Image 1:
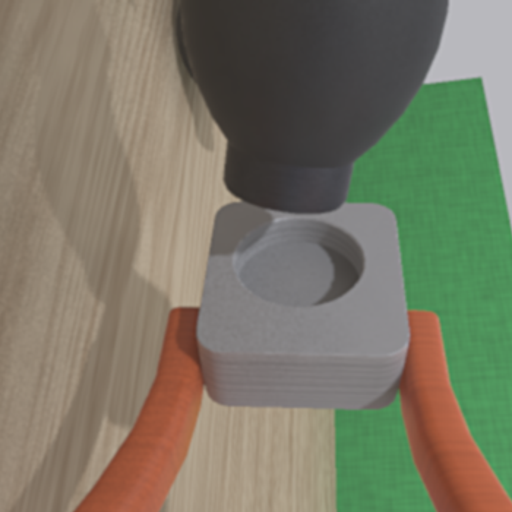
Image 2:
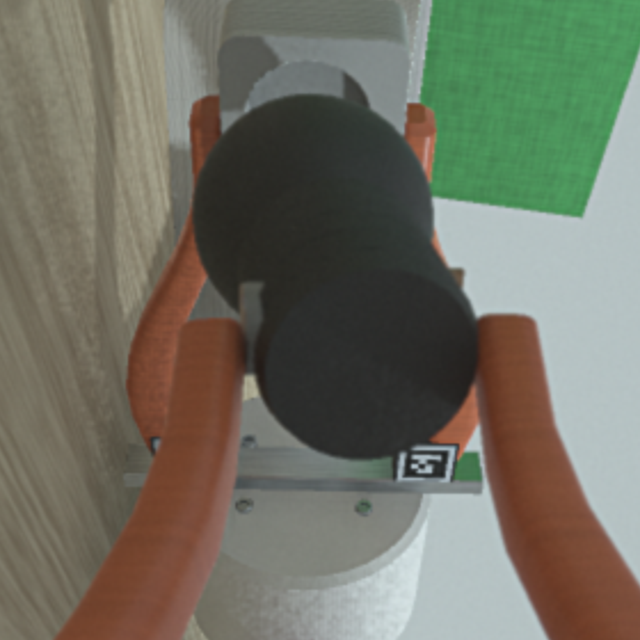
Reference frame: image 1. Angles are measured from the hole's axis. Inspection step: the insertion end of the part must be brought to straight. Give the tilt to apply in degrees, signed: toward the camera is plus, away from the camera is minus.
-19°
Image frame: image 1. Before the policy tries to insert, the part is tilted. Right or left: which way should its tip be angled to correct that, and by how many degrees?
Right, 9 degrees
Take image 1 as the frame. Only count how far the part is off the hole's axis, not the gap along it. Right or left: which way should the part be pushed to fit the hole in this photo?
It should be pushed to the right.
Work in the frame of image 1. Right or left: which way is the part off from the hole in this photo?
It's off to the left.
